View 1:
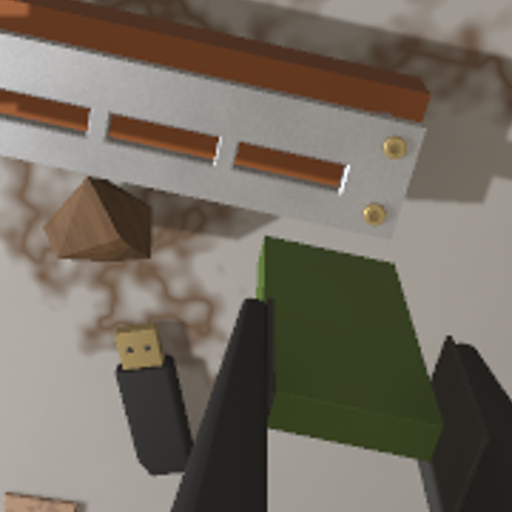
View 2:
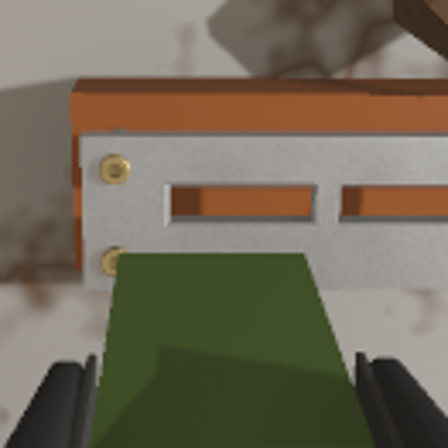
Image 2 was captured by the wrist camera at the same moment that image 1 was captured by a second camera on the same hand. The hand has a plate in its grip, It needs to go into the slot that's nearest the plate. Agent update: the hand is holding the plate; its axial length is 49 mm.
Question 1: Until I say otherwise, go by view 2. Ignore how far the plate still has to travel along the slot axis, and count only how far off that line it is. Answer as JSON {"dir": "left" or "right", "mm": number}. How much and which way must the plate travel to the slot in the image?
{"dir": "right", "mm": 6.0}
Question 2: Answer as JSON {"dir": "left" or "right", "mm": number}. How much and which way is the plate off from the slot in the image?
{"dir": "left", "mm": 6.0}
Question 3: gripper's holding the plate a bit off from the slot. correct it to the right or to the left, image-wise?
to the right
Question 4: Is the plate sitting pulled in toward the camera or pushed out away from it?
Pulled in toward the camera, 3.9 mm.
